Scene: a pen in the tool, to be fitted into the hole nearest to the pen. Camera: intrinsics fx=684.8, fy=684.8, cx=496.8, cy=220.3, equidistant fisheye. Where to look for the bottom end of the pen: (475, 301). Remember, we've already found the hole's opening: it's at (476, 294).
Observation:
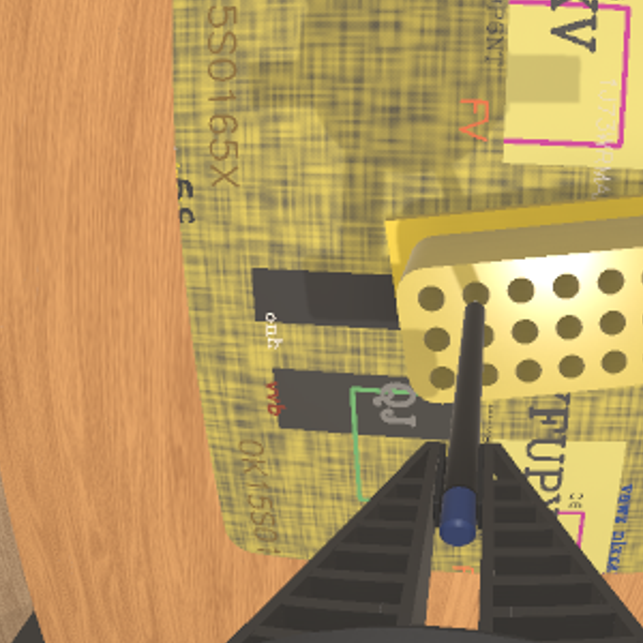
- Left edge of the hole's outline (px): (462, 293)
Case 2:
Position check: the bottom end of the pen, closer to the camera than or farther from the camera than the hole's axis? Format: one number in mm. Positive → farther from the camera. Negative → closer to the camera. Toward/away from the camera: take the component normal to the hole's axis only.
+1.9
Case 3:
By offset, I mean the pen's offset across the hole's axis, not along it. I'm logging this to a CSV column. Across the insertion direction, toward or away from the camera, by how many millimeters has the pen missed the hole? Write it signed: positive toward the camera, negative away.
-1.9
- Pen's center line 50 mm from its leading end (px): (470, 361)
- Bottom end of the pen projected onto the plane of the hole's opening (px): (475, 299)
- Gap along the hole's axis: 2.1 mm
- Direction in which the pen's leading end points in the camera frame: [0.00, -0.25, 0.97]
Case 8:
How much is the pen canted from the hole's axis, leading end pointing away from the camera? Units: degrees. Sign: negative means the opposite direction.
0
